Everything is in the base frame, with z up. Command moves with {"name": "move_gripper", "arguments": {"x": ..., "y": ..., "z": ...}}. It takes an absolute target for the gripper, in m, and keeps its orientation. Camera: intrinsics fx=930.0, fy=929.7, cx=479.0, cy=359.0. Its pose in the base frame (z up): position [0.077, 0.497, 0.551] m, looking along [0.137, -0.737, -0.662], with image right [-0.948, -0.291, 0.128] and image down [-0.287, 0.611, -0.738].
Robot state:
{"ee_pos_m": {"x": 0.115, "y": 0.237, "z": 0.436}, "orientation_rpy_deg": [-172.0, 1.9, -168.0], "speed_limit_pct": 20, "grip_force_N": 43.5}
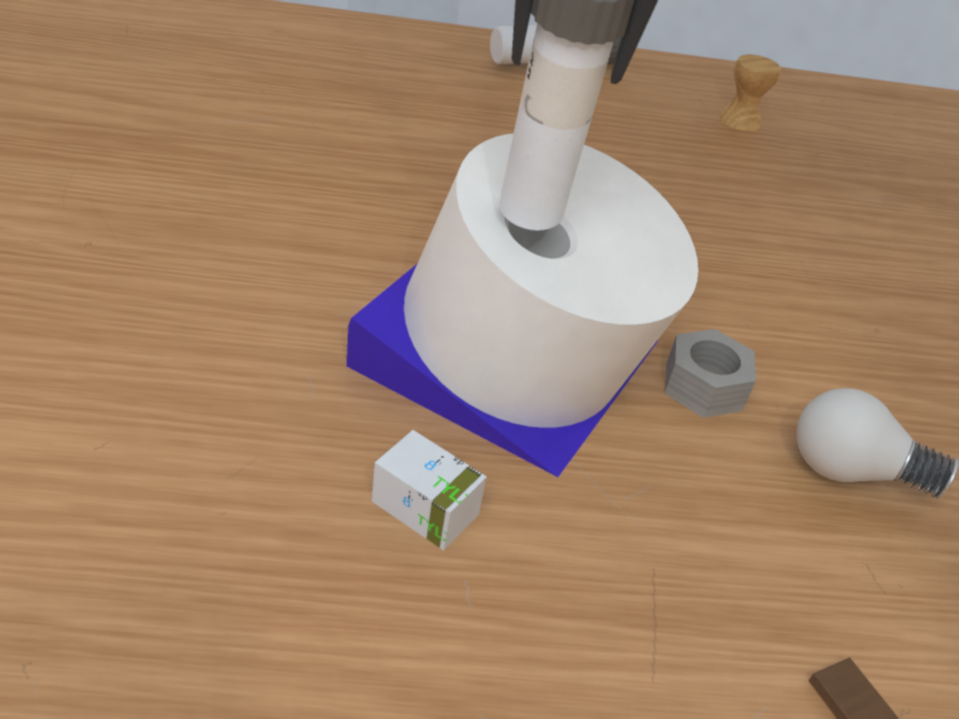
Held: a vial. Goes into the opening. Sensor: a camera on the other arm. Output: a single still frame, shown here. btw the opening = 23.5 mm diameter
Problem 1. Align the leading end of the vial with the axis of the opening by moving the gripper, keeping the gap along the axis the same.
{"name": "move_gripper", "arguments": {"x": 0.109, "y": 0.235, "z": 0.434}}
